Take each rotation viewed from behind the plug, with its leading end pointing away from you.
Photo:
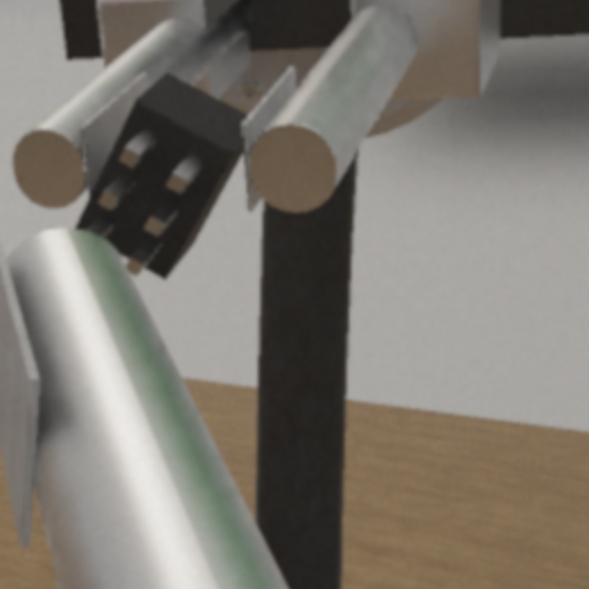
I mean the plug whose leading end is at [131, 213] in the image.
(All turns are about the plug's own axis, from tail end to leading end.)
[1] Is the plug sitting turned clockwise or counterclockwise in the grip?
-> Counterclockwise
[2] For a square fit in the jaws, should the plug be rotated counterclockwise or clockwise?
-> Clockwise
